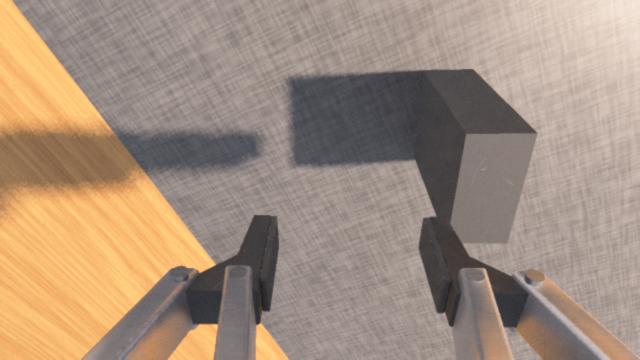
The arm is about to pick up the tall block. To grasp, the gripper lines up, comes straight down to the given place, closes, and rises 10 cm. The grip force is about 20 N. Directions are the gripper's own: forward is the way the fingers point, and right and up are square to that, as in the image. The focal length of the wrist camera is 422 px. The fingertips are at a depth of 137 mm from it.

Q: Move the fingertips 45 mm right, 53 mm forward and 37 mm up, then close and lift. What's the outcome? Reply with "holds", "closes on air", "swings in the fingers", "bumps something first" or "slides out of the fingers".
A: slides out of the fingers

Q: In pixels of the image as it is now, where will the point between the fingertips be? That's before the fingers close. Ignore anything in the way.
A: (462, 70)

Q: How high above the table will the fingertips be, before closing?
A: 21 mm

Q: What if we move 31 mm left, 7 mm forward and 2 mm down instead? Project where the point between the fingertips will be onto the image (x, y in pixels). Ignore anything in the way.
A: (256, 221)

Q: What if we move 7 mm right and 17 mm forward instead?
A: (366, 201)
